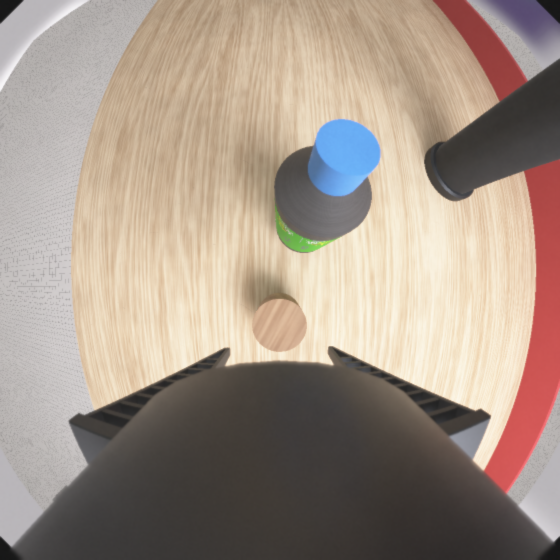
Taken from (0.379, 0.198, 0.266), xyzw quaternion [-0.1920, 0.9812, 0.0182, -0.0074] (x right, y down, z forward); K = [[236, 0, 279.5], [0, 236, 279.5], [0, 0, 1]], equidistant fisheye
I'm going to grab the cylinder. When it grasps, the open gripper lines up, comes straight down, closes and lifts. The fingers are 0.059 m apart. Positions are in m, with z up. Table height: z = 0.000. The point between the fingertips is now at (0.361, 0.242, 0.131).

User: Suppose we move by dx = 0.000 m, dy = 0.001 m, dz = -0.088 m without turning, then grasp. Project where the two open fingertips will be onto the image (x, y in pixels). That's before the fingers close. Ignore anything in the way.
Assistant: (247, 322) and (308, 321)

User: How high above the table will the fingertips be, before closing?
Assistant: 0.042 m

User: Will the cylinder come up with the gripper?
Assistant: Yes
